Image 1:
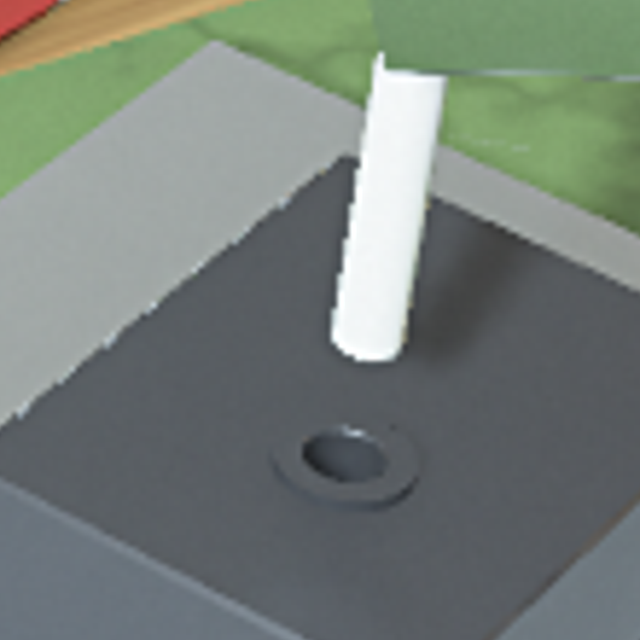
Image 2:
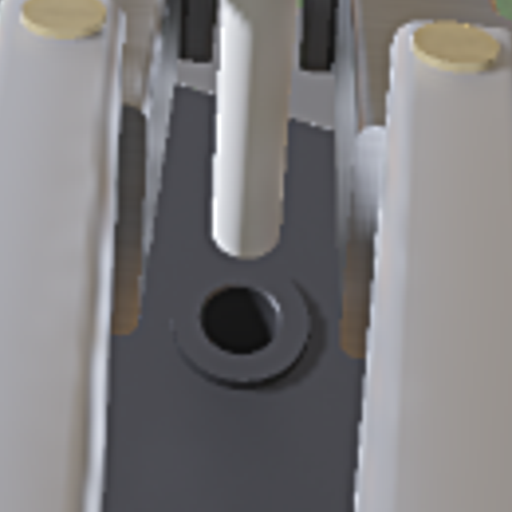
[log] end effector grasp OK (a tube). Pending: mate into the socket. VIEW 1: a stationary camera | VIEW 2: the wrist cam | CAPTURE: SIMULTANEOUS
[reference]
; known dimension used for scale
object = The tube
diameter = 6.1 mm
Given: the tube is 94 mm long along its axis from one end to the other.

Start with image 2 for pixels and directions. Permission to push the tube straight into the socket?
Yes. It's lined up and straight, so slide it straight in.
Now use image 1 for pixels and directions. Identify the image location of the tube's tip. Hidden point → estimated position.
(367,338)
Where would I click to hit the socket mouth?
(345,455)
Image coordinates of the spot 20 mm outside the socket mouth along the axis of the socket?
(375,274)
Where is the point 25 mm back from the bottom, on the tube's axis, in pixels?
(407,103)
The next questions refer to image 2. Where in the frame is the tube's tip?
(246,228)
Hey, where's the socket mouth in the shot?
(240,318)
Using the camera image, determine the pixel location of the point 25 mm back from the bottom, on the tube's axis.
(258,31)
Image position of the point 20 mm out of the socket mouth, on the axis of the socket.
(249,175)
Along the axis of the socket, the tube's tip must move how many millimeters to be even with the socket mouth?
13.1 mm
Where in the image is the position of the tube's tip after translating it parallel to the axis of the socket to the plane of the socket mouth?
(240,320)
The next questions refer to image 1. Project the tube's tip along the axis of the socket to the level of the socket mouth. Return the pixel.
(347,456)
